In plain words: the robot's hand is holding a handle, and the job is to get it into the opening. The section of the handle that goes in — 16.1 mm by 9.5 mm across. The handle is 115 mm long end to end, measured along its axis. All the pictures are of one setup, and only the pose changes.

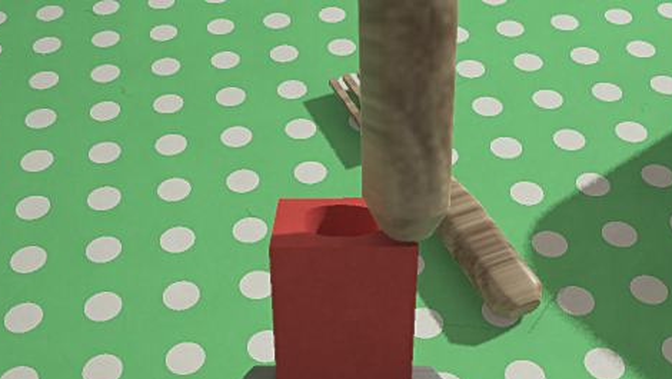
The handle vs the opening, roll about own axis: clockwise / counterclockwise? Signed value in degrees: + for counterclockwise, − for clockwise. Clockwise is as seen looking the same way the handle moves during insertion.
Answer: 15
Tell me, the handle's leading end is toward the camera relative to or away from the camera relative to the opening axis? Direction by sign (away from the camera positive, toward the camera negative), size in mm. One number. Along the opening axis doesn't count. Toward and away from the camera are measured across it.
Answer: -9.6
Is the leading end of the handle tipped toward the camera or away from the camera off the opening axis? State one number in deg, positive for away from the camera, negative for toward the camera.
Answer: 1
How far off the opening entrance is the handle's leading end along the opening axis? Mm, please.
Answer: 1.2 mm

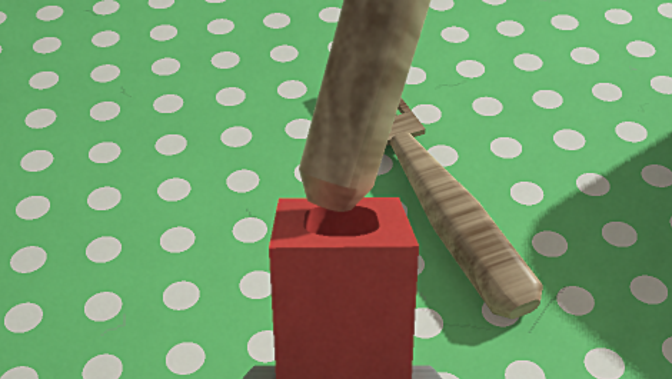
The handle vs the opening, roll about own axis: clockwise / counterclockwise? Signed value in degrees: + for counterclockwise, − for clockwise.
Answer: -20
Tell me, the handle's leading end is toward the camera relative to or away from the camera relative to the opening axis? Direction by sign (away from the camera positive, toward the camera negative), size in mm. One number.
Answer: 0.0
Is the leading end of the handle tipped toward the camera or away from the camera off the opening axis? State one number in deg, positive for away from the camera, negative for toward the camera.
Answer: -6
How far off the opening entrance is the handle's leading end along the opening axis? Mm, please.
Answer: 2.3 mm

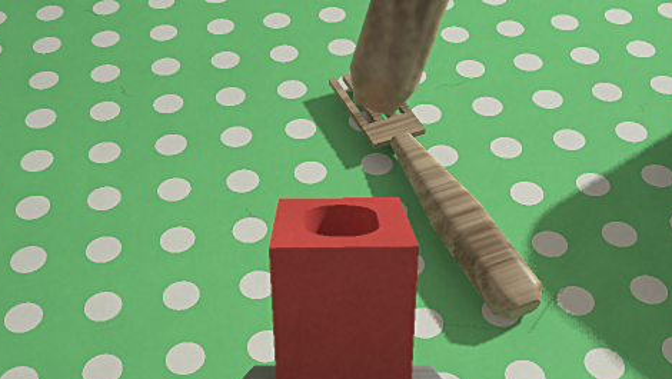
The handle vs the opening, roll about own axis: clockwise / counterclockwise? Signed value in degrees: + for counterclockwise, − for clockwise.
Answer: -11
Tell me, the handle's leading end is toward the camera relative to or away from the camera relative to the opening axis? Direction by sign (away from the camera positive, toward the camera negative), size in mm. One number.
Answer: 1.5
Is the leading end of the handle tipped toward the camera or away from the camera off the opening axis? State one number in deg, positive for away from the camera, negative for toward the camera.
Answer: -1
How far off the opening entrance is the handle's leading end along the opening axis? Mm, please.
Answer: 15.9 mm

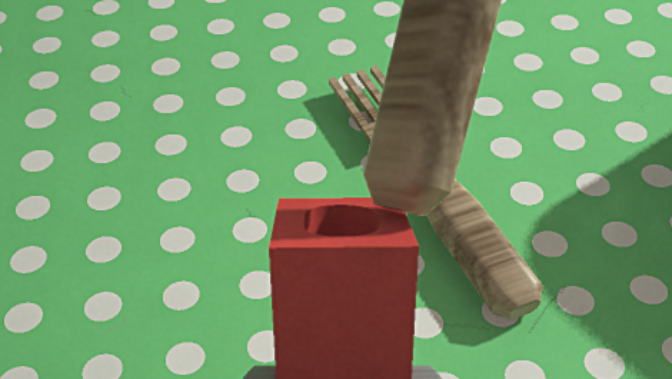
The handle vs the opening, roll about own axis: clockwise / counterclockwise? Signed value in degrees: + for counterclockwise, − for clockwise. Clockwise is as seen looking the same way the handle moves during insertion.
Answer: 30
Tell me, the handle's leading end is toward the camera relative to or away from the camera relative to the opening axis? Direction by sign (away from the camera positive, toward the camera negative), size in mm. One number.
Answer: 0.7
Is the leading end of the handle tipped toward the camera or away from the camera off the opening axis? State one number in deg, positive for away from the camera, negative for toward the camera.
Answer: -16
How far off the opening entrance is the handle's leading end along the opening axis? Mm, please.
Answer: 1.3 mm

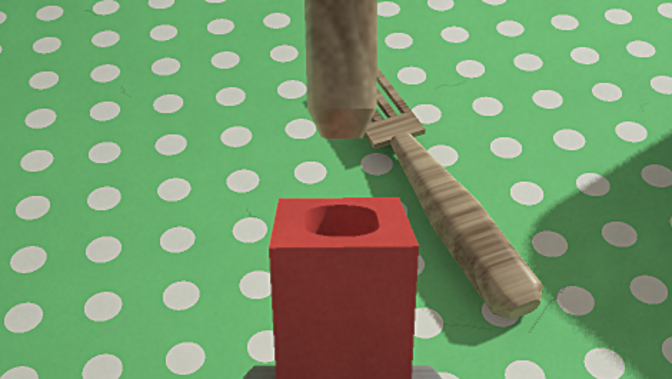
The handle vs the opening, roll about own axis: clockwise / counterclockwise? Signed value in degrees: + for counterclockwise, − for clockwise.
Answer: 6
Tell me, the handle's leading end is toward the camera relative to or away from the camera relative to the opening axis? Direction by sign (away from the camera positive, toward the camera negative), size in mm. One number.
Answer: 5.1
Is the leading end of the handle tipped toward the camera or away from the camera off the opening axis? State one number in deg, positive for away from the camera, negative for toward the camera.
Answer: -7
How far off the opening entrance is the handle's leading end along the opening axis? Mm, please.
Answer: 11.2 mm
